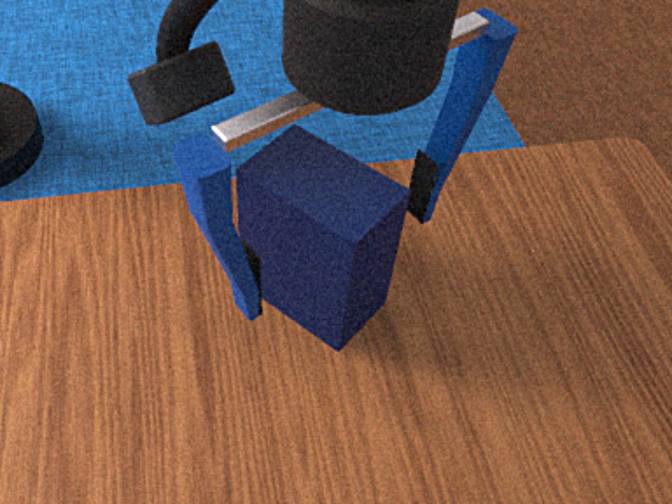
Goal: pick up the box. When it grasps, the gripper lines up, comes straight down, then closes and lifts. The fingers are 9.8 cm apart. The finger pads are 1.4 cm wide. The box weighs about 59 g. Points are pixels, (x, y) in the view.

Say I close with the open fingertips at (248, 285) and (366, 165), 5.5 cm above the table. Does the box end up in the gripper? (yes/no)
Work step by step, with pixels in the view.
Way in: clear.
The fingers overlap it by 3.0 cm from their tips.
Width at the pads: 4.1 cm
Once gripped, the pads press on it head-on.
Weight: about 59 g
Center of mass: (317, 242), 0.4 cm horizontally from the middle of where it's gripped
The pads can hold that.
Answer: yes
